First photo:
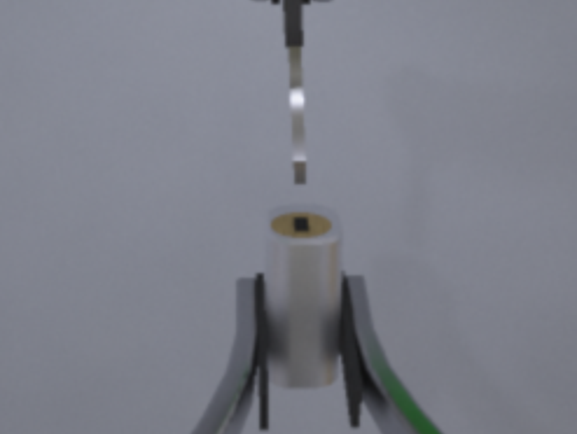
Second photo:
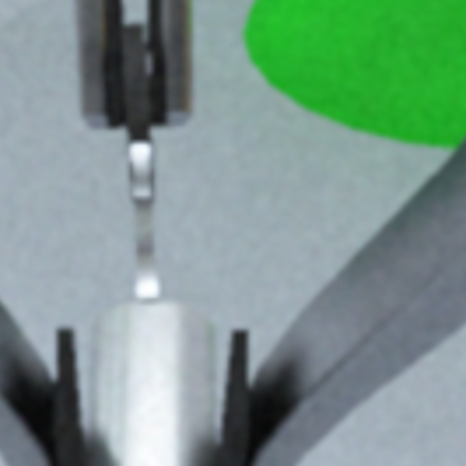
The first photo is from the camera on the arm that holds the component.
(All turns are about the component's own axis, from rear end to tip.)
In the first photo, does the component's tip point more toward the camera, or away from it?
Away
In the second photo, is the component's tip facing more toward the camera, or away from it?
Toward
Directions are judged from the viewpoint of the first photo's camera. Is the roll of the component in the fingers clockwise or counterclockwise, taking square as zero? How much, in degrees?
Clockwise, 0.1°
